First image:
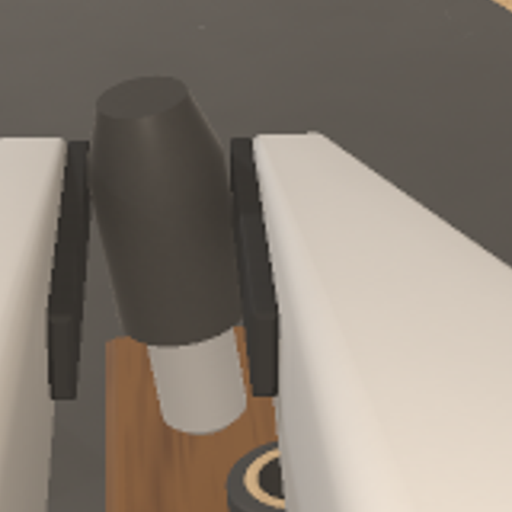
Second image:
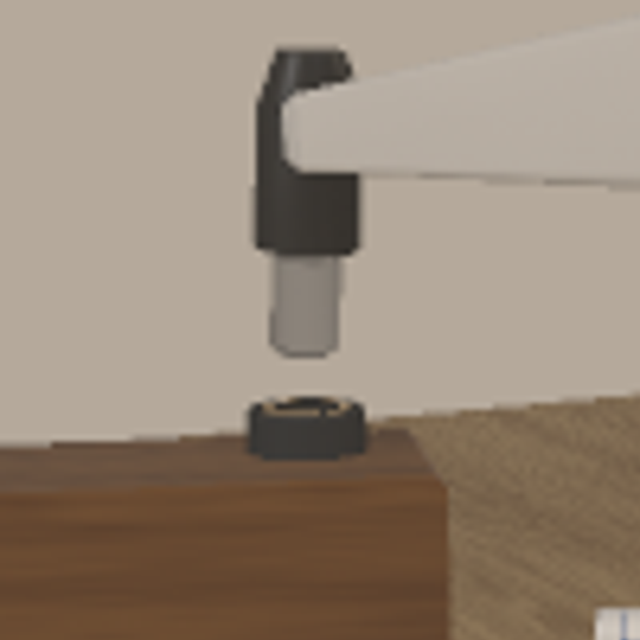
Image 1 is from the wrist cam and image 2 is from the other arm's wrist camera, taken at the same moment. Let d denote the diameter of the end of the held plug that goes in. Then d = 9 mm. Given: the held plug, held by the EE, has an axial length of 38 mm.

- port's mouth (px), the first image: (300, 476)
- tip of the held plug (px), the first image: (206, 416)
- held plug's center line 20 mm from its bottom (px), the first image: (174, 259)
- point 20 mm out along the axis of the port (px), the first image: (289, 319)
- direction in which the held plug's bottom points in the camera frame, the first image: [0.17, 0.94, 0.31]
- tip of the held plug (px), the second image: (304, 354)
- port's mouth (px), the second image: (306, 407)
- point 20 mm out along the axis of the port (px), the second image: (300, 257)
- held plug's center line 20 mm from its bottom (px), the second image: (308, 199)
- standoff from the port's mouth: 8.6 mm
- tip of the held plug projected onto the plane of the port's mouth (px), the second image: (306, 419)
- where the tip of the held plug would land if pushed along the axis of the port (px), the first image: (212, 482)

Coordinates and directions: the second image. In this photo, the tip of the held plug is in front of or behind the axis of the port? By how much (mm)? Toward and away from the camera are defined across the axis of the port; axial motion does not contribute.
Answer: 9.4 mm in front

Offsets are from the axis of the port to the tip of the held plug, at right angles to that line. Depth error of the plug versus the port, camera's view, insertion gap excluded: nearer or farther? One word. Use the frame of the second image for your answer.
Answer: nearer

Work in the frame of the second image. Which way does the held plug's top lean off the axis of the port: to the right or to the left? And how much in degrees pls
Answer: 3 degrees right

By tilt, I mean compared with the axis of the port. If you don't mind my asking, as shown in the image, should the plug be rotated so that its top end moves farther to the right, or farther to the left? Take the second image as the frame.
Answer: Its top end should move 3° farther to the left.

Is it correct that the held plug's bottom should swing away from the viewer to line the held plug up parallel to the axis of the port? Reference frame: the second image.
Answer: no

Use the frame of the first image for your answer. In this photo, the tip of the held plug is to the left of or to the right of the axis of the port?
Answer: left
